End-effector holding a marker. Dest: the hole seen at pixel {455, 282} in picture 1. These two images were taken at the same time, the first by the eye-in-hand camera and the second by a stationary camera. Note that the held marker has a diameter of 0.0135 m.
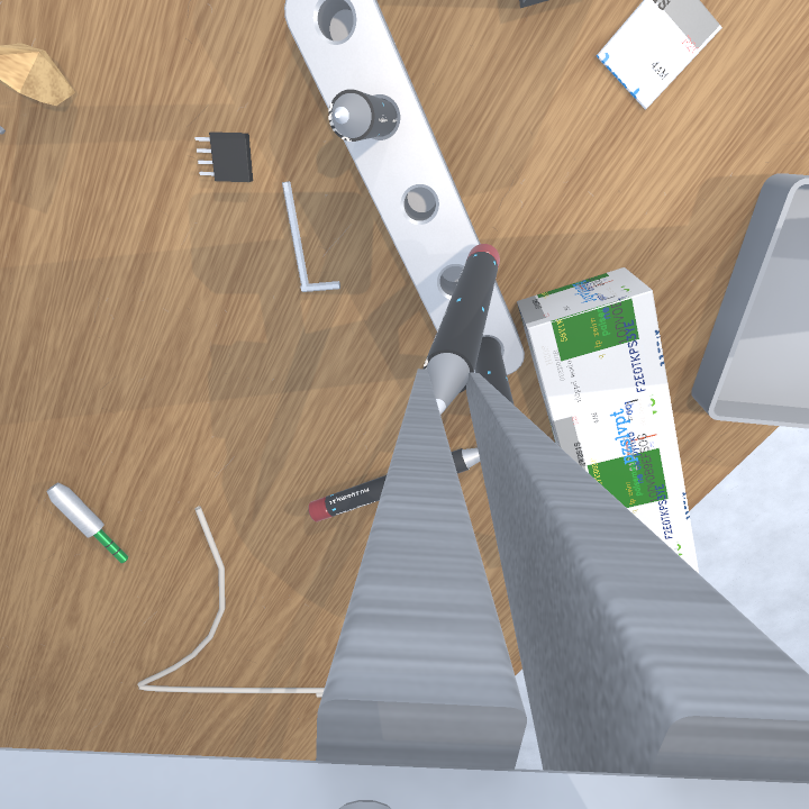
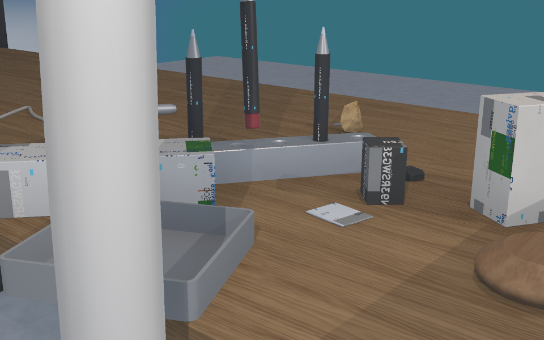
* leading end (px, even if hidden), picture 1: (483, 259)
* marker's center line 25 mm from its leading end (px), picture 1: (478, 277)
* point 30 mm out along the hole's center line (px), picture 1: (456, 300)
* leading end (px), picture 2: (252, 128)
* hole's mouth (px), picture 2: (239, 144)
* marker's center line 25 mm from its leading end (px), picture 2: (251, 98)
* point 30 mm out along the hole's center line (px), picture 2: (238, 111)
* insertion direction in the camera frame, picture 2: [0.00, 0.96, 0.28]
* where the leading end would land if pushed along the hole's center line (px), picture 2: (252, 148)
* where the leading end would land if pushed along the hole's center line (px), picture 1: (481, 250)
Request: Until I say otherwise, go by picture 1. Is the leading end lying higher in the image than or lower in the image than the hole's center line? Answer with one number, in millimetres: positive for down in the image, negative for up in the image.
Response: -14.9
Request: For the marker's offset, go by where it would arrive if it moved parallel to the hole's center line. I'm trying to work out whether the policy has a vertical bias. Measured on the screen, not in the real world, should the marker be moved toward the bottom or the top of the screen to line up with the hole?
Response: Bottom
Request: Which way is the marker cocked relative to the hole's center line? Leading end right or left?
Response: right
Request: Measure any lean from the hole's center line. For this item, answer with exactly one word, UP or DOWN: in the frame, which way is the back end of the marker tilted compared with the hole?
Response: DOWN
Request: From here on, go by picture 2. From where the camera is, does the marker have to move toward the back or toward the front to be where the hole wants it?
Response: back
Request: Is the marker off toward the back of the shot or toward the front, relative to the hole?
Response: Toward the front
